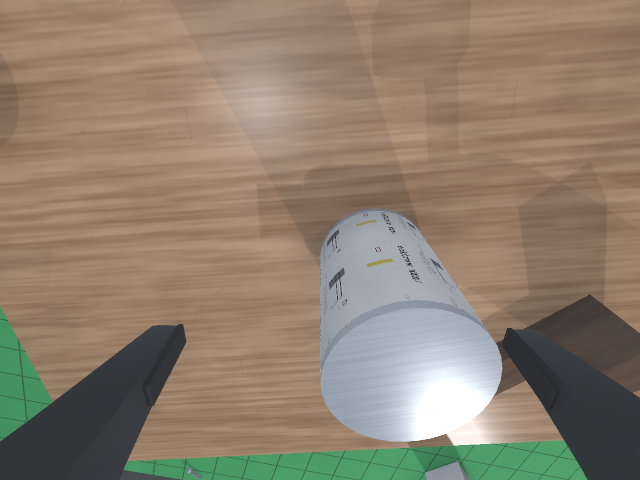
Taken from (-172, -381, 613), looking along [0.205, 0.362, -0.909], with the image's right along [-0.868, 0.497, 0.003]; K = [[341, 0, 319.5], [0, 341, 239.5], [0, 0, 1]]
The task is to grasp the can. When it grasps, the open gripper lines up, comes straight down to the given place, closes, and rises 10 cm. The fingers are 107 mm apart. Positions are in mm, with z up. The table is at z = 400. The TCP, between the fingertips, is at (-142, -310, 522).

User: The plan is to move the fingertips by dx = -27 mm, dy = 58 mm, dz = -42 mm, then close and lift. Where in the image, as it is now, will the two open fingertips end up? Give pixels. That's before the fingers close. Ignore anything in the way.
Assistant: (335, 335) and (551, 337)

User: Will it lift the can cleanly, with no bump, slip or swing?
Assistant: No

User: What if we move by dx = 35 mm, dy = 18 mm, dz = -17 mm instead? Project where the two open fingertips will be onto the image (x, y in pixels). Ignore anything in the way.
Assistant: (162, 369) and (416, 372)

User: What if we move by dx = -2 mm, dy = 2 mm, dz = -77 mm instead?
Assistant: (242, 238) and (439, 241)
